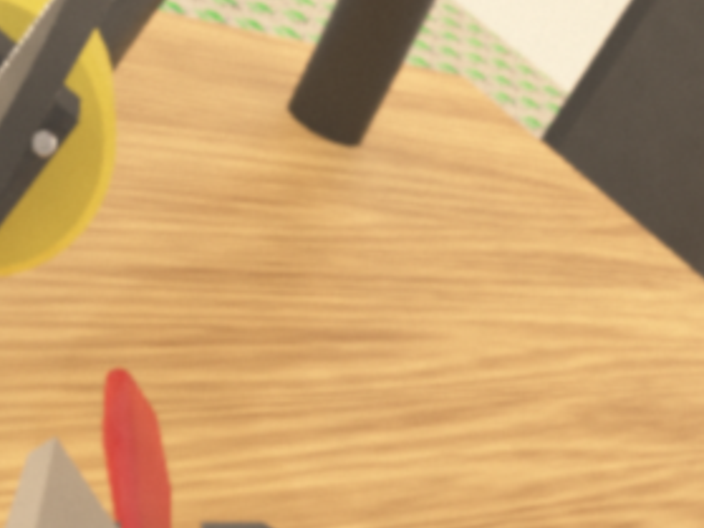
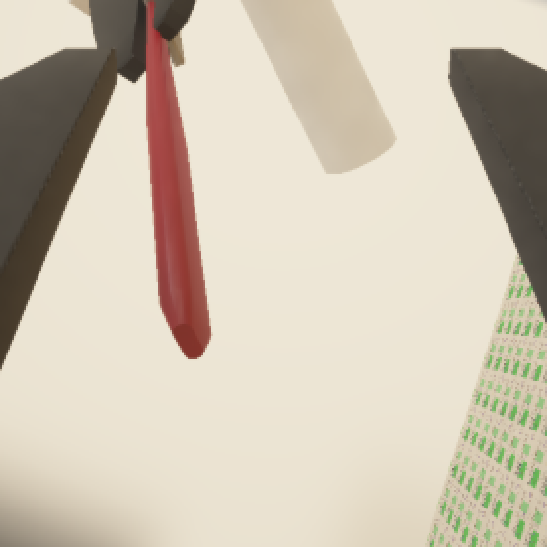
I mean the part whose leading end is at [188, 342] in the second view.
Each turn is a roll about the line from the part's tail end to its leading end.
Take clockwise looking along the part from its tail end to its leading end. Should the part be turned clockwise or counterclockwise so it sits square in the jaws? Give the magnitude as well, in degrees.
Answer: 32 degrees clockwise

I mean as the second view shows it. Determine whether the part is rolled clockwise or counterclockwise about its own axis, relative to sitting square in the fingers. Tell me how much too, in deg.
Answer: 32 degrees clockwise

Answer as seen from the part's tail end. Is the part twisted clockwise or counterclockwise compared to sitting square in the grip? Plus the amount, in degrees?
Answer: 32 degrees counterclockwise

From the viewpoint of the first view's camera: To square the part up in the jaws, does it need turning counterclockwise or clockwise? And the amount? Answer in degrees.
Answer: 32 degrees clockwise
